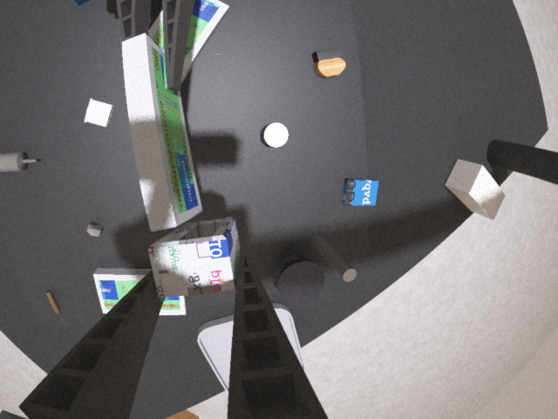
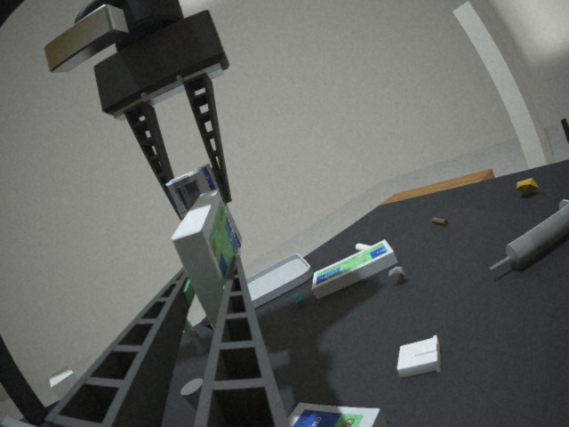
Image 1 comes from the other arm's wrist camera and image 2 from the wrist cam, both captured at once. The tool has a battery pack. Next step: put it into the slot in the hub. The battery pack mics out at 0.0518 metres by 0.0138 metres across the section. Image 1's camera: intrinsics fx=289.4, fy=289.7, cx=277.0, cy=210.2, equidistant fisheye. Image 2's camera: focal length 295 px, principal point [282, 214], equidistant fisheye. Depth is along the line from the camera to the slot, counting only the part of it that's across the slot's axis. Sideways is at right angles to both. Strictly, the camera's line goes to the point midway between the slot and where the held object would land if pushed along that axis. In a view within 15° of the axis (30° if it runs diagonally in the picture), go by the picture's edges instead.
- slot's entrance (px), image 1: [202, 227]
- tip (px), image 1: [180, 220]
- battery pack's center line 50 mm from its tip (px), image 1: [162, 132]
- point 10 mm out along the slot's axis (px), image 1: [200, 208]
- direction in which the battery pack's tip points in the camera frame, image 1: [0.20, 0.97, 0.13]
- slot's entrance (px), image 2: [200, 217]
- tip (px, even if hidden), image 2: [220, 223]
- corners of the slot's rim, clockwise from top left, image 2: [175, 188], [194, 180], [223, 243], [205, 250]
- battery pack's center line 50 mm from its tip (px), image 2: [216, 247]
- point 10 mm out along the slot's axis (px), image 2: [197, 221]
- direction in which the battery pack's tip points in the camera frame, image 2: [-0.14, -0.25, 0.96]
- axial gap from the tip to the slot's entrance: 4.1 mm
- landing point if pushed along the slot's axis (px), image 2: [221, 221]
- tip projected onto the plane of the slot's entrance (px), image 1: [181, 227]

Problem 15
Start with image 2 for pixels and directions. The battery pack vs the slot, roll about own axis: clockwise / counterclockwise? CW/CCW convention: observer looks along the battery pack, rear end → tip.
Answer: clockwise

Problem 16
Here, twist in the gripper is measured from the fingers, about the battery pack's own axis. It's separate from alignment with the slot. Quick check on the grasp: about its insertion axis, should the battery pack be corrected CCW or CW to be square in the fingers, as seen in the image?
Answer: CW

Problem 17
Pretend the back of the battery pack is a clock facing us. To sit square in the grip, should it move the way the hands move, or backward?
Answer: It should move the way the hands move, 10°.

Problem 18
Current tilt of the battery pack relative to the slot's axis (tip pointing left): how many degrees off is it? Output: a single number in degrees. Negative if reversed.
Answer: 2

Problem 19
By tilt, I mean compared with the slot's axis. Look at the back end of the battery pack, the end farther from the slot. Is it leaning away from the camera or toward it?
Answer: Toward it

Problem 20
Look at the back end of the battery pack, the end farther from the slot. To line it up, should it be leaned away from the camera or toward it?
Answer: Away
